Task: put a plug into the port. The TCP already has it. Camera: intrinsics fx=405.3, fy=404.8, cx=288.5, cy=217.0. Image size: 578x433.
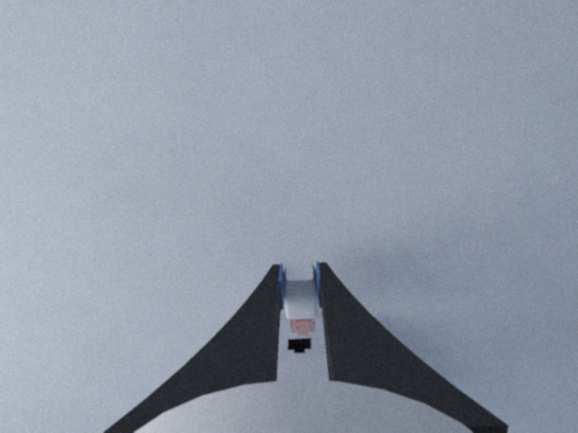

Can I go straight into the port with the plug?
Not yet. Swing the plug's back end 3 degrees left and 6 degrees farther from the camera, pivoting on its leading end. Shift the plug 3.3 mm left. Then slide it straight in.
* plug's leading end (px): [303, 327]
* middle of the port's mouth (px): [299, 344]
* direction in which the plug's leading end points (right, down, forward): [0.06, 0.79, 0.61]
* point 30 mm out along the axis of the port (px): [292, 301]
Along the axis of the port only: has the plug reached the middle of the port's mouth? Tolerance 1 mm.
no
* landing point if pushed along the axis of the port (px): [305, 343]
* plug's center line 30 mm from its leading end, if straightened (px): [296, 280]
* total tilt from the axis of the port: 7 degrees
